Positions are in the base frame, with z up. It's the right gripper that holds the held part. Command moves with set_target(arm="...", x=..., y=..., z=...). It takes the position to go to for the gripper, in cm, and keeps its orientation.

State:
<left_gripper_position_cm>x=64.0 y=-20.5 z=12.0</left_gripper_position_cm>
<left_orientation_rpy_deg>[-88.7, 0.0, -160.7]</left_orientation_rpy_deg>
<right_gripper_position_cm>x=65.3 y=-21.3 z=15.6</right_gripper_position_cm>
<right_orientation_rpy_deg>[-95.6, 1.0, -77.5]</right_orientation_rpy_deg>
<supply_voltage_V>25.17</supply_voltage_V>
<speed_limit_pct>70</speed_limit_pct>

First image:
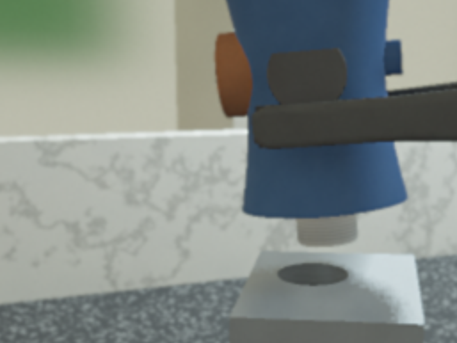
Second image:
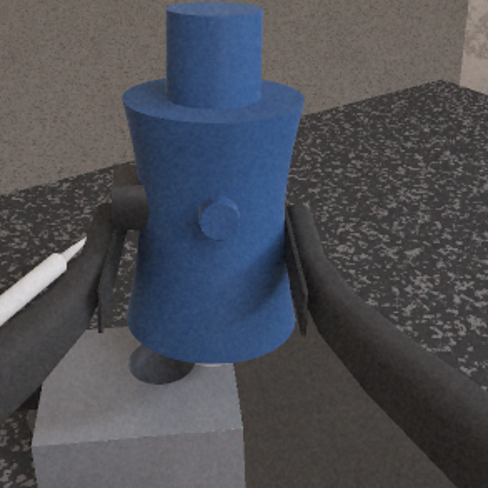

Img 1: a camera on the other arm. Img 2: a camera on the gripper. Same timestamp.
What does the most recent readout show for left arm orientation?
[-88.7, 0.0, -160.7]
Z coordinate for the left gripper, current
12.0
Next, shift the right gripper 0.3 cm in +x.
set_target(arm="right", x=65.6, y=-21.3, z=15.6)
